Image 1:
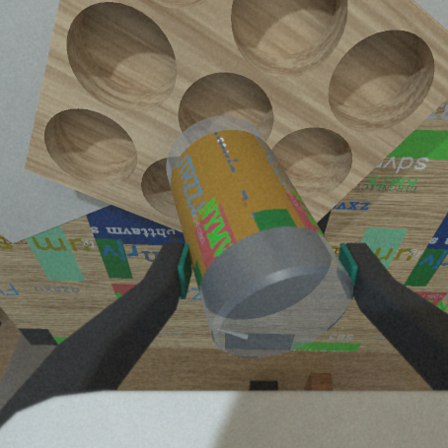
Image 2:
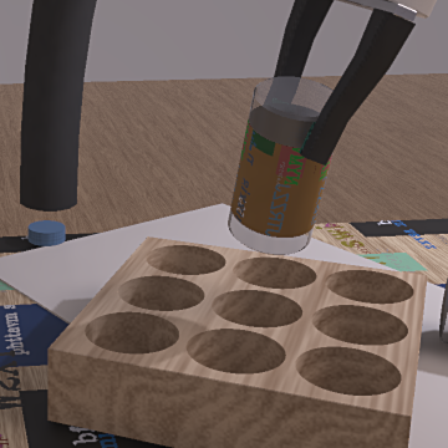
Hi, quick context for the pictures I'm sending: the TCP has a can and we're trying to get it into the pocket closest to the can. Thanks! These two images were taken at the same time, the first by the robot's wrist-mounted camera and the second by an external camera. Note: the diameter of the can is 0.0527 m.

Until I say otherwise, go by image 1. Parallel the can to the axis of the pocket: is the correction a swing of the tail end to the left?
Yes
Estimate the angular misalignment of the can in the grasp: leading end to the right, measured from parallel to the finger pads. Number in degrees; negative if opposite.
-17
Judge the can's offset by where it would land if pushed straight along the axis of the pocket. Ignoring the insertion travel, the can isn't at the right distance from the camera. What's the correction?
Move it farther from the camera.
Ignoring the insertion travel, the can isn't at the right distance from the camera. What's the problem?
It's too close to the camera.
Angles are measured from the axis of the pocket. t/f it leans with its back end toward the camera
true
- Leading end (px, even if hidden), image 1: x=217, y=163
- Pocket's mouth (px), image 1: x=226, y=120
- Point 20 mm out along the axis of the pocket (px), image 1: x=225, y=139
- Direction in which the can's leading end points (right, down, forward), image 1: [-0.29, -0.72, 0.63]
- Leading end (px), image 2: x=268, y=231
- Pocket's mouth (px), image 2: x=256, y=307
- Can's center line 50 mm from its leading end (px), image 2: x=283, y=165
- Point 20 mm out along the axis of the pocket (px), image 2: x=258, y=279
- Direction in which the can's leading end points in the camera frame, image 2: [-0.07, 0.85, 0.53]
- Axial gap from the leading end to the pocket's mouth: 51 mm
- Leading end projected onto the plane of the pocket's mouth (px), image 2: x=263, y=305
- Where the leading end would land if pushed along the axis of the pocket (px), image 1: x=221, y=111
